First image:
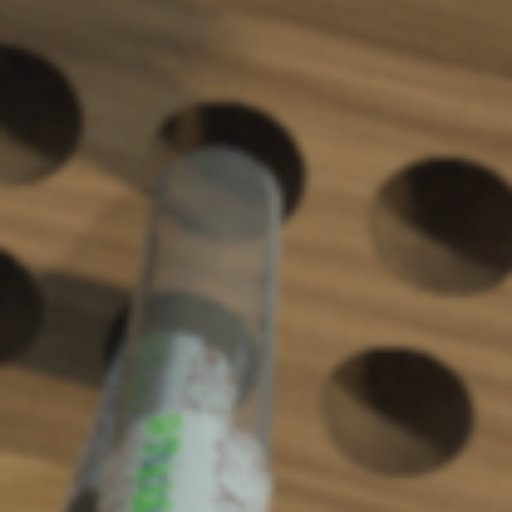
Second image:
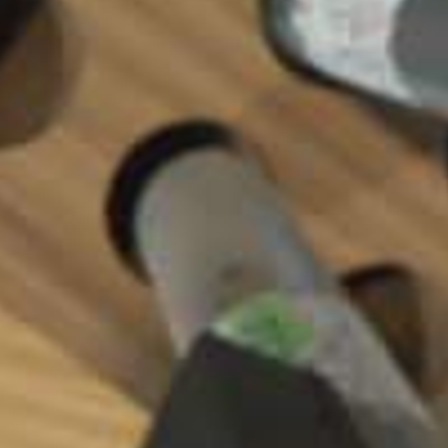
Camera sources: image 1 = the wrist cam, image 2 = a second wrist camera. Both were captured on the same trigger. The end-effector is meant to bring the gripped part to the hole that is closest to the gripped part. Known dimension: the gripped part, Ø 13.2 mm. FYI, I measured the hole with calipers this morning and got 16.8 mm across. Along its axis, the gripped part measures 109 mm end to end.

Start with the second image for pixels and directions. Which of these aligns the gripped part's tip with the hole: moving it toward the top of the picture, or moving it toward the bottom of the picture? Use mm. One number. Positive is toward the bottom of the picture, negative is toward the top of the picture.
0.0
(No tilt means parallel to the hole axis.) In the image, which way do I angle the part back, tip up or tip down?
Tip down
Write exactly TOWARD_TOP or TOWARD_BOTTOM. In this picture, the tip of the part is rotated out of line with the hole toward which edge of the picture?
TOWARD_TOP
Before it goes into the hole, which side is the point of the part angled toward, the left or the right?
It's angled toward the right.
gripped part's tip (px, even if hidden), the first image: (215,204)
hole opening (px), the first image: (225,171)
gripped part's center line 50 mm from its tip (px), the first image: (189,456)
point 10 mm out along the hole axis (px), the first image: (210,218)
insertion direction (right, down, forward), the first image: [0.11, -0.38, 0.92]
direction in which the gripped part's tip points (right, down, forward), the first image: [-0.01, -0.31, 0.95]
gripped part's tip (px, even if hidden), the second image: (208,220)
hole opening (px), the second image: (191,208)
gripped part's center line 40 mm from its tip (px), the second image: (263,331)
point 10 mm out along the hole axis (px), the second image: (217,227)
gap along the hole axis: 7.1 mm
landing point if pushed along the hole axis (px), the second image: (190,207)
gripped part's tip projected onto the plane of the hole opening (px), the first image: (226,171)
